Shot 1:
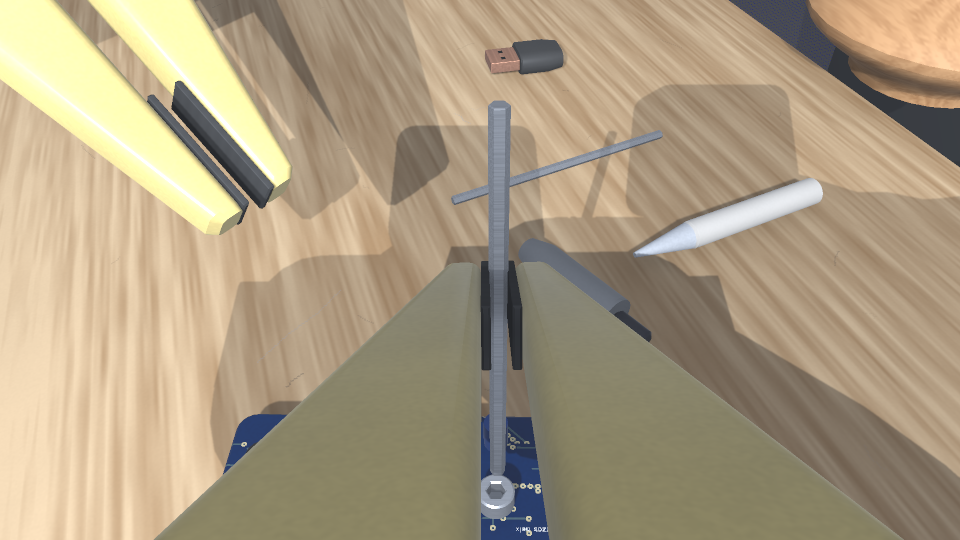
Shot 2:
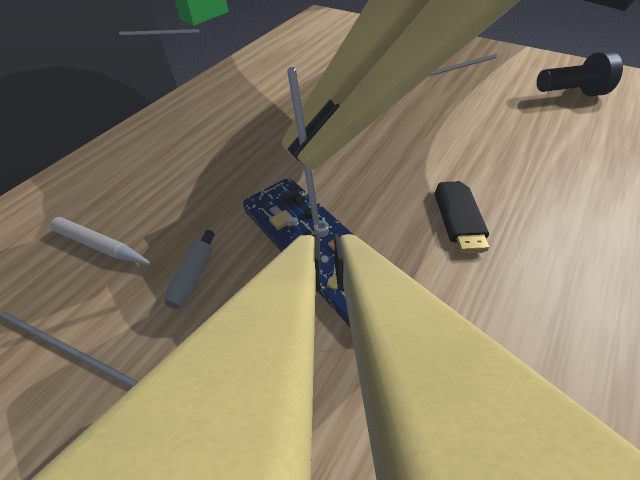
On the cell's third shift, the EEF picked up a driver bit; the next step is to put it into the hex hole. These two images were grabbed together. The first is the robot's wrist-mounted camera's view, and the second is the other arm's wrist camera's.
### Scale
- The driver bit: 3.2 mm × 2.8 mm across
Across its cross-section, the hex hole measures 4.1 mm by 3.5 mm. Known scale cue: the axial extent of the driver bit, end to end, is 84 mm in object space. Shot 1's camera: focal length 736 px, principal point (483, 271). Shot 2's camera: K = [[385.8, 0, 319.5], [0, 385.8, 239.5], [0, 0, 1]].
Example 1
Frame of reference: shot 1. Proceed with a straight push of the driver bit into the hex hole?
No. Tilt the driver bit's rear end 4.6° toward the camera, pivoting on its lower end. Move the driver bit 2.6 mm toward the camera. Then push it straight in.
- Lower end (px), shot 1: (497, 470)
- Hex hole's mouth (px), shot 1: (495, 490)
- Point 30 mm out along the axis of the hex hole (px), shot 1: (496, 405)
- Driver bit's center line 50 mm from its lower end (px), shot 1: (498, 290)
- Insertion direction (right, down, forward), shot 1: [0.01, 0.72, 0.70]
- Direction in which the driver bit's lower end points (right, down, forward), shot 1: [0.01, 0.77, 0.63]
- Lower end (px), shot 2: (316, 223)
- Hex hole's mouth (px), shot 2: (321, 225)
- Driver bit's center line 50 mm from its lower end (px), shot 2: (304, 146)
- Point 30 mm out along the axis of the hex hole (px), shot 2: (319, 182)
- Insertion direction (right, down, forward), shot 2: [0.03, 0.65, 0.76]
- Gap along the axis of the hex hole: 3.2 mm
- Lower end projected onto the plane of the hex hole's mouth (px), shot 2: (316, 227)
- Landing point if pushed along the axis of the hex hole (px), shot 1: (497, 479)

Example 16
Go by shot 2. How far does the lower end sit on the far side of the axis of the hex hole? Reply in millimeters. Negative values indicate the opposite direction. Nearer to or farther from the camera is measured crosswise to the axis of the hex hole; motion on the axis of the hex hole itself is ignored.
-1.2

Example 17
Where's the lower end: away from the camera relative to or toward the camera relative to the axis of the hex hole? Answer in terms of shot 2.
Toward
